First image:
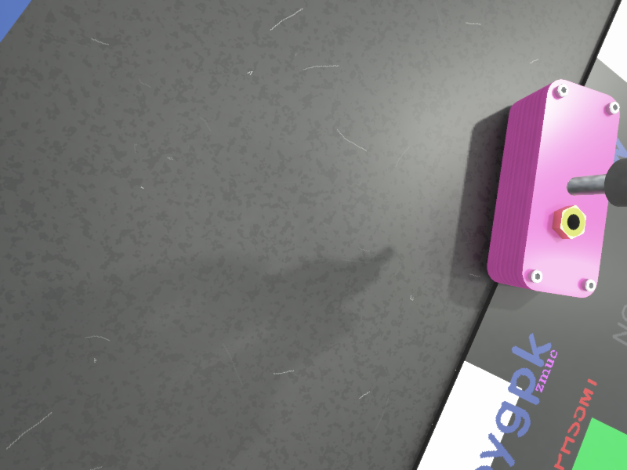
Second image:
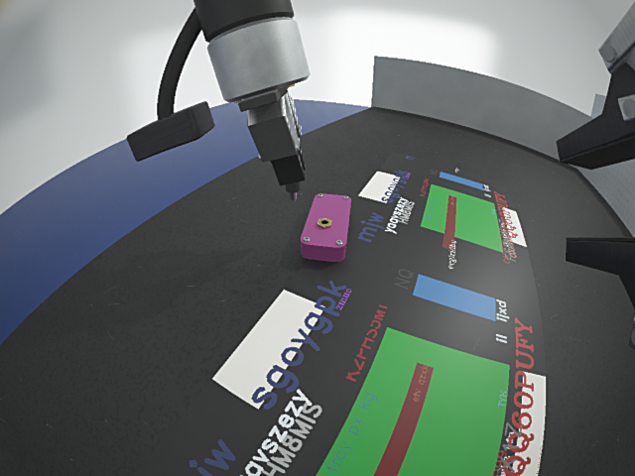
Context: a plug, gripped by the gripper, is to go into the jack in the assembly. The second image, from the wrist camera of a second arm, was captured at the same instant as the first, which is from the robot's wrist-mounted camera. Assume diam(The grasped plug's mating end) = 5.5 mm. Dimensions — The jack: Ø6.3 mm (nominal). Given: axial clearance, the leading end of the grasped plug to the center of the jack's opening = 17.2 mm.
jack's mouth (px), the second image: (324,222)
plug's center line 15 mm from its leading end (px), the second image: (292,185)
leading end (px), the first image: (571,186)
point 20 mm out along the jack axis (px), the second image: (325,202)
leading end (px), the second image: (293,199)
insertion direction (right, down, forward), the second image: [0.00, 0.78, 0.62]

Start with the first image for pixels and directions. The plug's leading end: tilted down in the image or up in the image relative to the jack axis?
up

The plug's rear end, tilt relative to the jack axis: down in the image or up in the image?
down
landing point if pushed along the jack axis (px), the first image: (515,195)

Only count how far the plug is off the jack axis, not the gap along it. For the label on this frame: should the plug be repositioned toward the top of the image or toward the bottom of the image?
Bottom

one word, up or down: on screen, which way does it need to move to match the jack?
down
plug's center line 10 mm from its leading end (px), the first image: (617,183)
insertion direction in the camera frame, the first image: [-0.18, 0.00, 0.98]

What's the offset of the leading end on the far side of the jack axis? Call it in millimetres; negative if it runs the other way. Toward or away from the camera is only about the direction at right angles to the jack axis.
-26.0

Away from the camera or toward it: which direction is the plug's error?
Toward the camera.
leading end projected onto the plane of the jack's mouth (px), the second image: (294,216)
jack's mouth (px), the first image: (573,222)

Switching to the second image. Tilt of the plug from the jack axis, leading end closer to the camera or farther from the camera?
farther

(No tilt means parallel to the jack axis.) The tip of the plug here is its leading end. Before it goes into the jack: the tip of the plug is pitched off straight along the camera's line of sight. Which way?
Away from the lens
